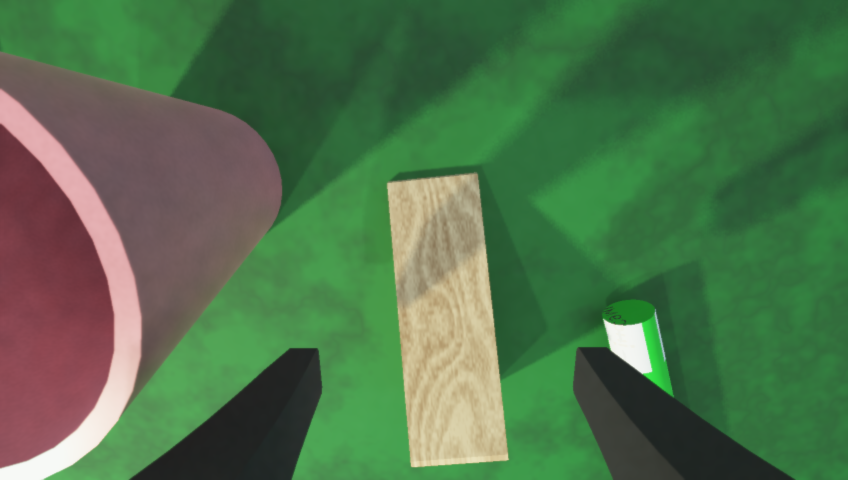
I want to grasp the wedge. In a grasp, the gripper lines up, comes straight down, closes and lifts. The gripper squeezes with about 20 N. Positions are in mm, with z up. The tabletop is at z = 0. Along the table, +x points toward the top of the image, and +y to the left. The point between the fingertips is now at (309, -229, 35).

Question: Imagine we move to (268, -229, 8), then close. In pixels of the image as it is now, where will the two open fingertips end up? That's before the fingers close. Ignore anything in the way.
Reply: (348, 423) and (538, 423)

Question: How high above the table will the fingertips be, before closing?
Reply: 8 mm

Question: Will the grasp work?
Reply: No

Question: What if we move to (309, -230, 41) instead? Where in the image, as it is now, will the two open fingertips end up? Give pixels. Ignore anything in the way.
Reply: (318, 382) and (585, 381)

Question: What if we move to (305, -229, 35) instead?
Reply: (321, 381) and (573, 380)

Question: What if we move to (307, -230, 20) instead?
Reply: (337, 346) and (562, 345)
